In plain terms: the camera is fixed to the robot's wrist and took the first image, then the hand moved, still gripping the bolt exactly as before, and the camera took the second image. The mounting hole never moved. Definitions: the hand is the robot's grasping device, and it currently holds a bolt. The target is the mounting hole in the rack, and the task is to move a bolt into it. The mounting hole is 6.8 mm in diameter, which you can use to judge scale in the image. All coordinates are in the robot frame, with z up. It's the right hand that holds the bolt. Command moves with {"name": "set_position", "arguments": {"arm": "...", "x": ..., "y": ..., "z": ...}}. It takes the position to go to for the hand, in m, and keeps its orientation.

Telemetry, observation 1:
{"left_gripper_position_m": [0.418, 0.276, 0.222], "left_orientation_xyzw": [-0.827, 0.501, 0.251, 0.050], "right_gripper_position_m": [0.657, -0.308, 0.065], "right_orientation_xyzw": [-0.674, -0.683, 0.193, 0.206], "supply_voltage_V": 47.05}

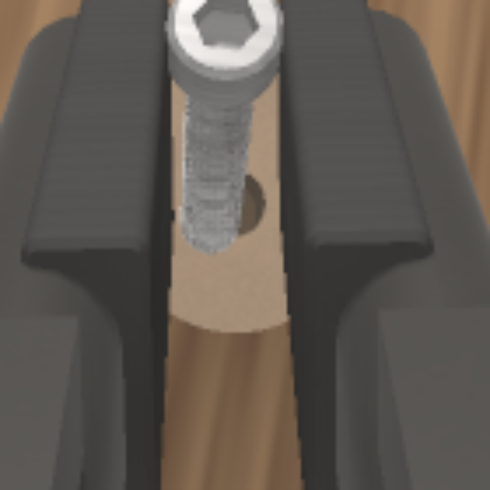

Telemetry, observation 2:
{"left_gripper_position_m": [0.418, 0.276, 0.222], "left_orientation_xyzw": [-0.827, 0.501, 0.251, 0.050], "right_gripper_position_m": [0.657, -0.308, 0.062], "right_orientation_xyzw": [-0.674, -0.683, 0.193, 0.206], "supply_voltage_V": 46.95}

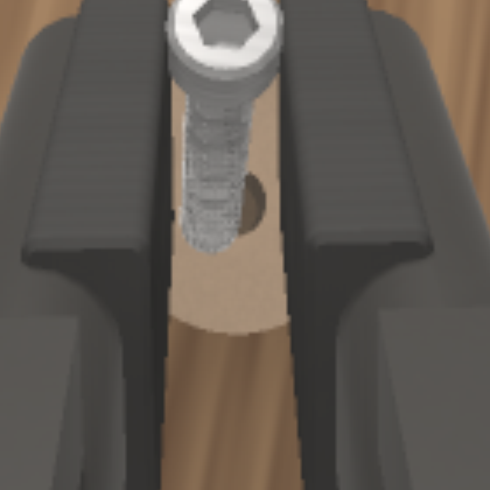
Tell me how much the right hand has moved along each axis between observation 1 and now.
[0.000, 0.000, -0.003]
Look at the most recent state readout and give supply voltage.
46.95 V
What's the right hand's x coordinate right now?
0.657
